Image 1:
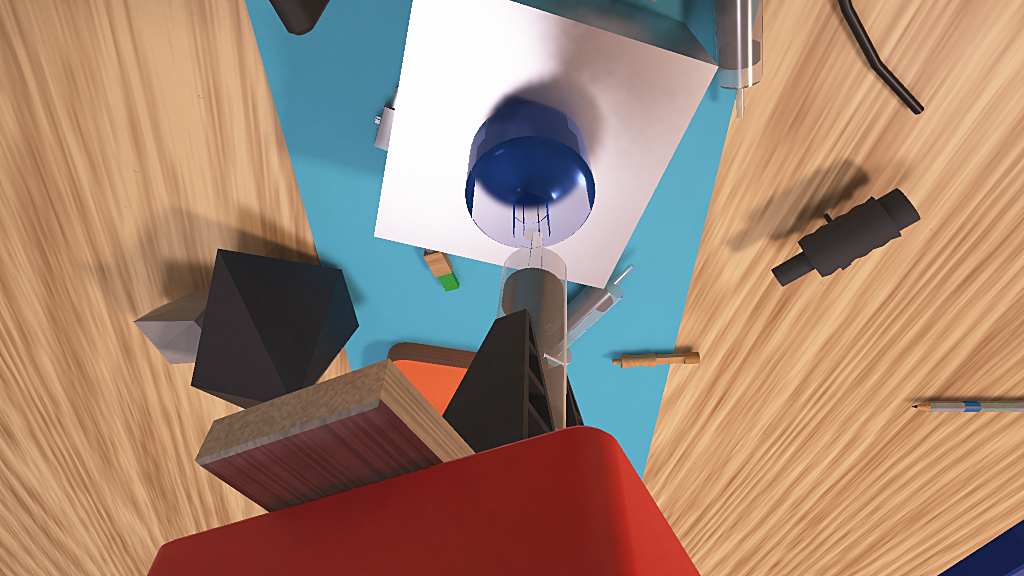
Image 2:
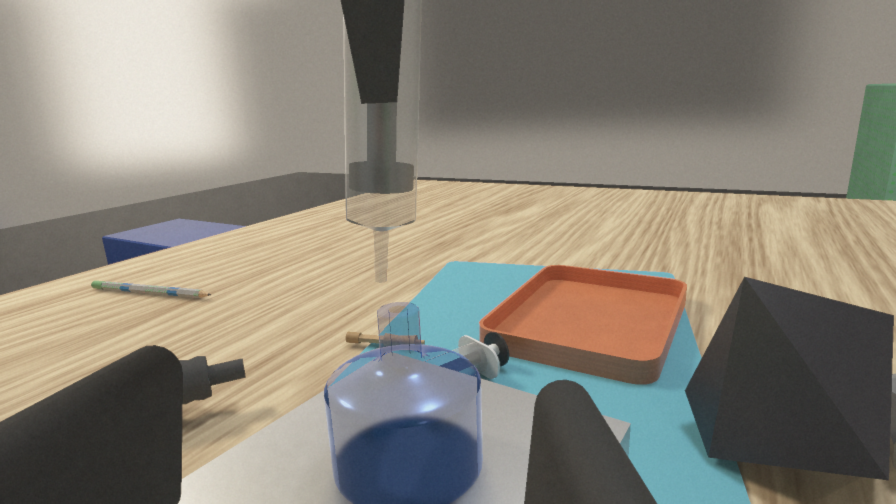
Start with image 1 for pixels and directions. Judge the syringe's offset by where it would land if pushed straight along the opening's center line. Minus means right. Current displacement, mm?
-2 mm
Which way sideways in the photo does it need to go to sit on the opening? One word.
left
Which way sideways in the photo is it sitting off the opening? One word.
right
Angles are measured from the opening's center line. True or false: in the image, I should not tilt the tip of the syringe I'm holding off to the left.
False
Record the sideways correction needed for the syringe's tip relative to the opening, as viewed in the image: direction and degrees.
Left, 5°
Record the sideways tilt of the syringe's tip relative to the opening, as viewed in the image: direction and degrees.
Right, 5°
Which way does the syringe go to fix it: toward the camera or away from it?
Away from the camera, 7 mm.
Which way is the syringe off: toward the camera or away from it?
Toward the camera, 7 mm.
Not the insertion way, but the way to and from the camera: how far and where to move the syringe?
7 mm farther from the camera
